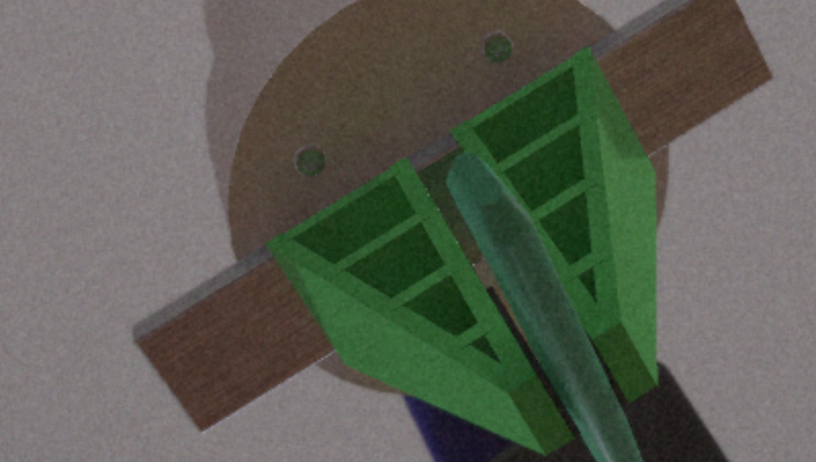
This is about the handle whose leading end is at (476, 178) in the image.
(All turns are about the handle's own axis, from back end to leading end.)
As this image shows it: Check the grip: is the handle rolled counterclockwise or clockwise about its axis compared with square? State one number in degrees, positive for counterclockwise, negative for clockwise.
+4
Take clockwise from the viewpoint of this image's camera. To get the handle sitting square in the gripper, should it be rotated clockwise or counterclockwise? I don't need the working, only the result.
Clockwise
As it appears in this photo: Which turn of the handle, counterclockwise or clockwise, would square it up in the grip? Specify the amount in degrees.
4 degrees clockwise
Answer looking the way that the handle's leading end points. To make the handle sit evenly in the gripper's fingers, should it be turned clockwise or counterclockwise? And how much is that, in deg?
4 degrees counterclockwise
